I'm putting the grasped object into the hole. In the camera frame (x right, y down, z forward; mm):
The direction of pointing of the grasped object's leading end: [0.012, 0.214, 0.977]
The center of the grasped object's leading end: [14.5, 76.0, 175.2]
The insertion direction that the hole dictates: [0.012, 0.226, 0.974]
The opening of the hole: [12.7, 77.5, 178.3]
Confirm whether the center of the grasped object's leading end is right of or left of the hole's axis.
right
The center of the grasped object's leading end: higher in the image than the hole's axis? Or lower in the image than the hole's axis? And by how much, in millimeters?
higher, 0.8 mm
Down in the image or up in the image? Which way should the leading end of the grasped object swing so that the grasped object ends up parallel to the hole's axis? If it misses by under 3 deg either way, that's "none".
none
